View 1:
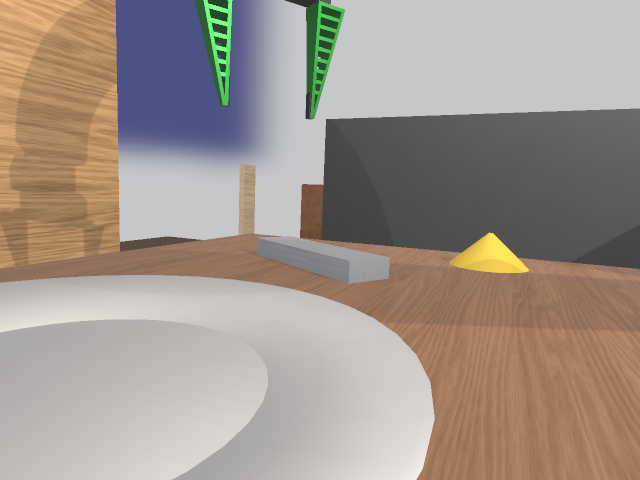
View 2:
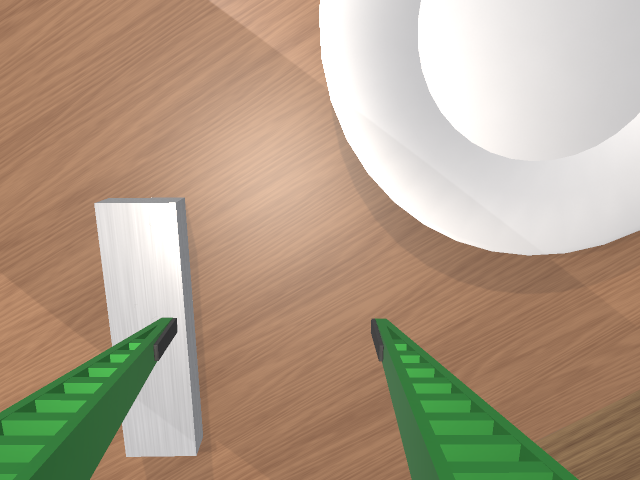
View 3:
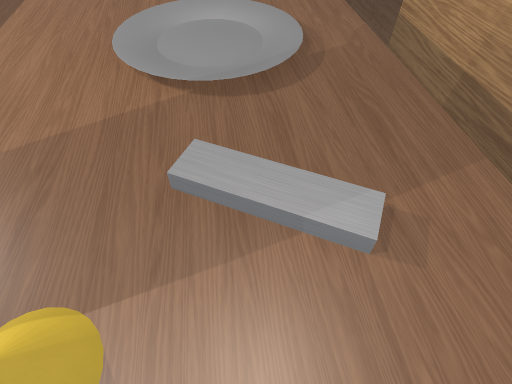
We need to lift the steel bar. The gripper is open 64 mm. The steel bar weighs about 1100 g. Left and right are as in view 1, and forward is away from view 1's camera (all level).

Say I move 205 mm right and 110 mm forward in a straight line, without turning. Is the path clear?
Yes.
